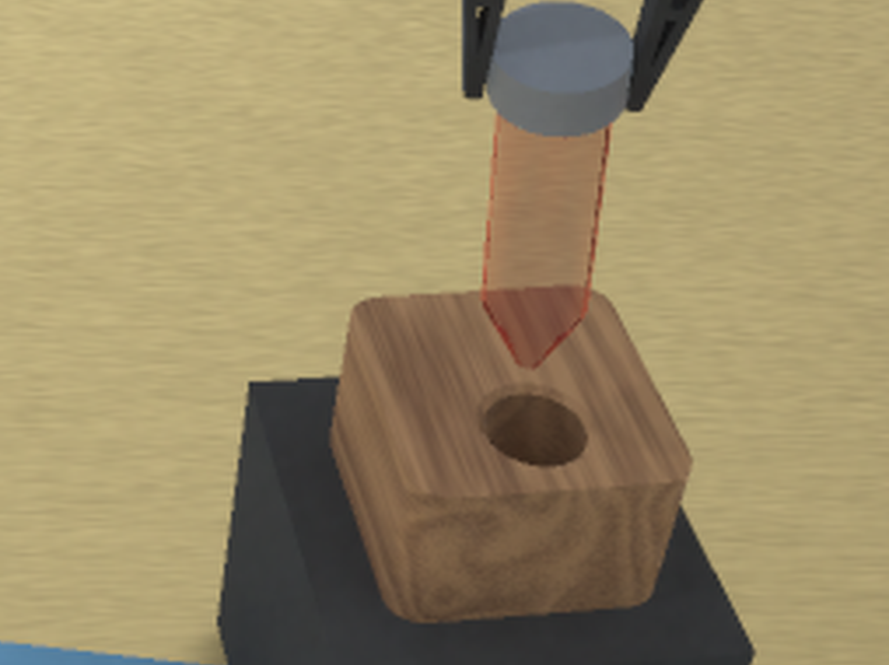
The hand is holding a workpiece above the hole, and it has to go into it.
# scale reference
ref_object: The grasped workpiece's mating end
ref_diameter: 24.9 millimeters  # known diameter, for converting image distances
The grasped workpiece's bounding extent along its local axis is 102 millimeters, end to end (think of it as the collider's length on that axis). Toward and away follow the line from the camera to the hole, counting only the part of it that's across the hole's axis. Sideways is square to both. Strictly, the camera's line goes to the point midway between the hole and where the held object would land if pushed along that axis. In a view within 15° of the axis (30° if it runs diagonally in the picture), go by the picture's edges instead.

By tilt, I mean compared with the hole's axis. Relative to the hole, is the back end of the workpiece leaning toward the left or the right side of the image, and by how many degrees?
Toward the left side, 5 degrees

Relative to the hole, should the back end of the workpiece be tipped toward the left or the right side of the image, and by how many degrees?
Toward the right side, 5 degrees

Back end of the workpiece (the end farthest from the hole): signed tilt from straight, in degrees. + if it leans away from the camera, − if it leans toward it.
-8°

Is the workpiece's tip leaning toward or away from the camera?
It's leaning away from the camera.

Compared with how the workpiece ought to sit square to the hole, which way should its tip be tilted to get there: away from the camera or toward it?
Toward it

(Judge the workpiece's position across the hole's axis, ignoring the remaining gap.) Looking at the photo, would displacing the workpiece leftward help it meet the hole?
No

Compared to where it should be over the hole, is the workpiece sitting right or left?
left

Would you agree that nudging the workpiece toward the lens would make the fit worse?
Yes

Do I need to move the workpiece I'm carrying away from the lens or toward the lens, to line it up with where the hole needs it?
I need to move it away from the lens.

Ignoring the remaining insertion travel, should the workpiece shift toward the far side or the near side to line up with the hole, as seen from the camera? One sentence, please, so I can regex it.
It should shift toward the far side.
